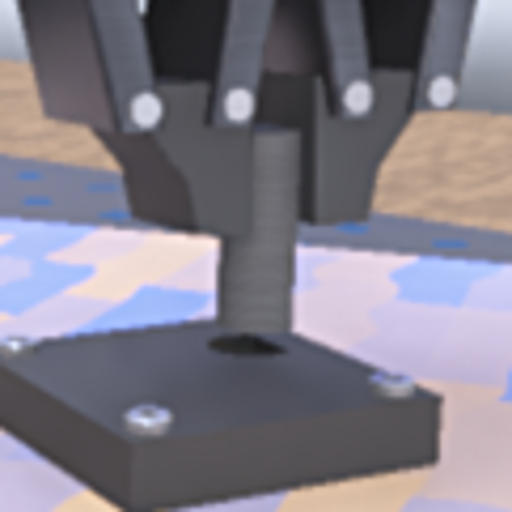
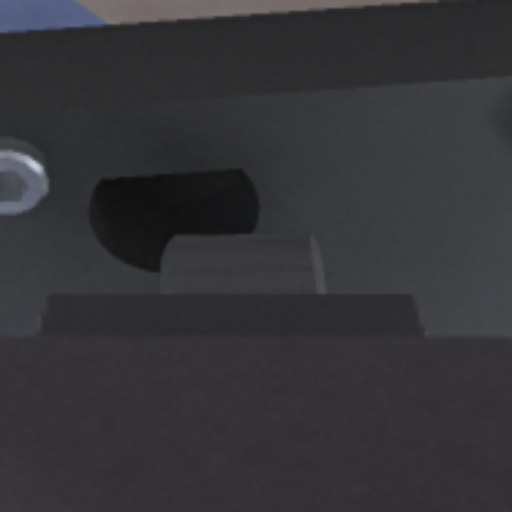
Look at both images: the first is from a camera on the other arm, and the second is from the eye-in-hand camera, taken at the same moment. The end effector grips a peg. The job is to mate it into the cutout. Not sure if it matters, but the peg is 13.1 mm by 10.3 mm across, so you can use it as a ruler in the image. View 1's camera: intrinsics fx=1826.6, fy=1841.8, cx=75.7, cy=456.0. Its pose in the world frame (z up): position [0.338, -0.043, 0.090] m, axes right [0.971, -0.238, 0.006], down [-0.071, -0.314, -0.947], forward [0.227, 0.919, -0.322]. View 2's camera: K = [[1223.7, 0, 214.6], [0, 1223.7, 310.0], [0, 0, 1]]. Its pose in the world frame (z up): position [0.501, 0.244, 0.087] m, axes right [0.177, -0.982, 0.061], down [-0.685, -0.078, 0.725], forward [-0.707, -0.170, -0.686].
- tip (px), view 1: (256, 324)
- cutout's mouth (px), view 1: (249, 345)
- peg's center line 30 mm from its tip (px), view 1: (262, 133)
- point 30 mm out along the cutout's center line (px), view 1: (256, 160)
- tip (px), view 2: (241, 268)
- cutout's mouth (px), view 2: (174, 213)
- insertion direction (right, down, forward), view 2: [-0.06, -0.72, 0.69]
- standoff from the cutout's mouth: 4.9 mm
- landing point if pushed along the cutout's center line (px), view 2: (236, 227)
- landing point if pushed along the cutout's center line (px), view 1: (254, 354)
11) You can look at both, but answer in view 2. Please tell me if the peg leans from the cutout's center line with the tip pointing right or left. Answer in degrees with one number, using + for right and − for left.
2
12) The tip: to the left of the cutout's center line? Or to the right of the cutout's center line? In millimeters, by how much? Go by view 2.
right, 5.1 mm
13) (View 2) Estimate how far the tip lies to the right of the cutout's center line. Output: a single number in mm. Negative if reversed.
5.1
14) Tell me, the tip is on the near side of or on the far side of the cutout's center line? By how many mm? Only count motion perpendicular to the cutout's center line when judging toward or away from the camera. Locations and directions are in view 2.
far side, 2.2 mm
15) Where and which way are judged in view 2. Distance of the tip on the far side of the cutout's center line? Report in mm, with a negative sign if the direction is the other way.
2.2
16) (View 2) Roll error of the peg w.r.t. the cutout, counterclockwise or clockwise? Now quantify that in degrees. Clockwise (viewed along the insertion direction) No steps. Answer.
clockwise, 3 deg
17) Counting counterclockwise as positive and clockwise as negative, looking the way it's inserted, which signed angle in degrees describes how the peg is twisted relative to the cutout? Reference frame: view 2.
-3°
